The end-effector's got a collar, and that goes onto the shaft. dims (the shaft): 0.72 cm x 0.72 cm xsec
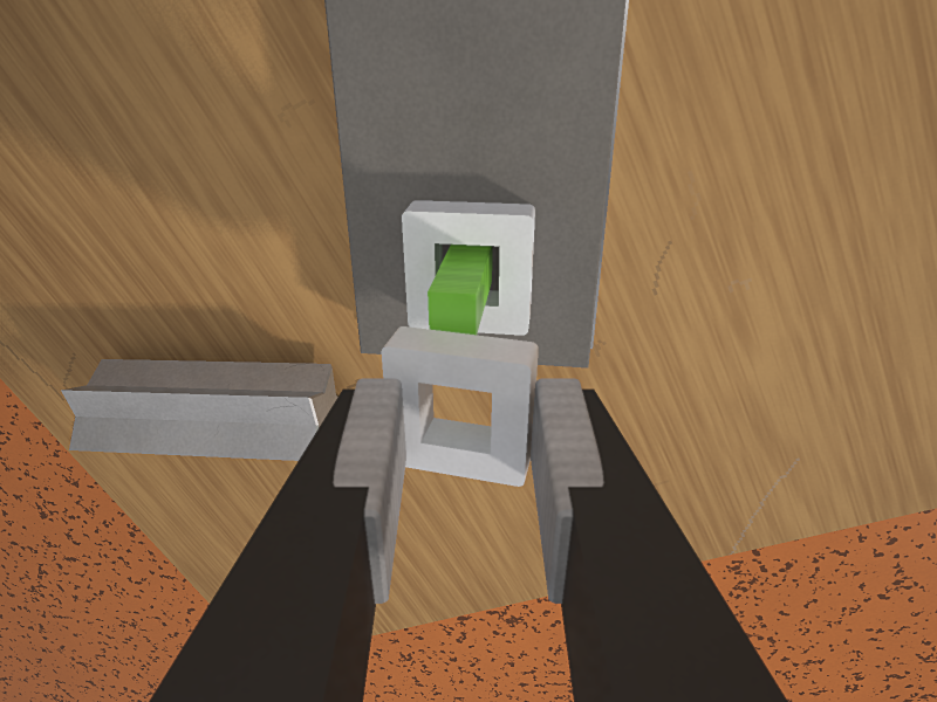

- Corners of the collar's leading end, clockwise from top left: (397, 324), (539, 341), (531, 459), (404, 438)
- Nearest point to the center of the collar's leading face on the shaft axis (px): (450, 319)
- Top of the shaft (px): (452, 315)
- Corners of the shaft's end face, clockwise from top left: (427, 291), (476, 294), (476, 337), (429, 335)
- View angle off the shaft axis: 27°
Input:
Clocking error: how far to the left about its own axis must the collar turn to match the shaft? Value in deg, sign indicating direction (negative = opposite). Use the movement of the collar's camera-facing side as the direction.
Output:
0
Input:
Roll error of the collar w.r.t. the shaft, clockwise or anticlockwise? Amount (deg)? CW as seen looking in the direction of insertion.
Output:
0°
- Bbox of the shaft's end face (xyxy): [427, 291, 476, 337]
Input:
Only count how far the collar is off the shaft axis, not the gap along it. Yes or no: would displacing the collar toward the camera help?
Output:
Yes
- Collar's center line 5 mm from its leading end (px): (458, 411)
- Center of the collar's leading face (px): (466, 394)
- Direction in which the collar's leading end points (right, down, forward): [0.25, -0.48, 0.84]
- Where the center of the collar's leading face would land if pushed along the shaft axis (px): (467, 389)
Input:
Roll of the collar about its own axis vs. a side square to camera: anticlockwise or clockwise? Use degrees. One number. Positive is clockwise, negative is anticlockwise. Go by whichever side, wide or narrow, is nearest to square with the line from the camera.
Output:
-21
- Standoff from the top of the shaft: 1 mm
